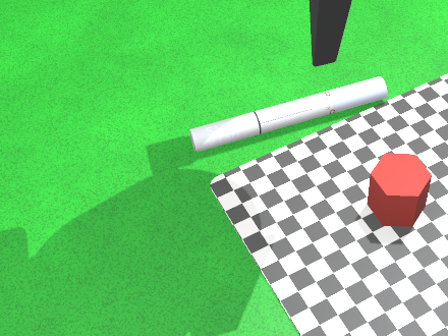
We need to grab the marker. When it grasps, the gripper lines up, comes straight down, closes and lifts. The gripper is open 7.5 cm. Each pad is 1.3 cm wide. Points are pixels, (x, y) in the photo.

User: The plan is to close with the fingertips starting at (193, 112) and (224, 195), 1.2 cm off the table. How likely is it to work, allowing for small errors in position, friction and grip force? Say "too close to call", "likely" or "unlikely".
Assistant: too close to call
